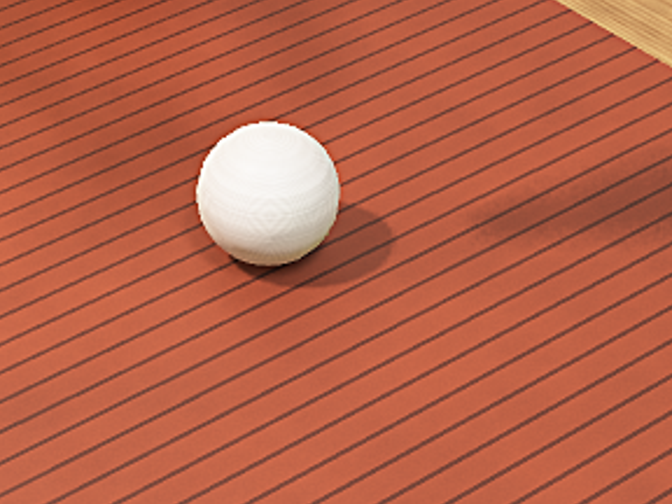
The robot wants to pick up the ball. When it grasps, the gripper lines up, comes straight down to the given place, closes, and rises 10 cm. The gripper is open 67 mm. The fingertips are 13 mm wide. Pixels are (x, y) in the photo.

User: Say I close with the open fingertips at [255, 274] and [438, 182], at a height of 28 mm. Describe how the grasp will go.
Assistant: The fingers miss it, and close on air.
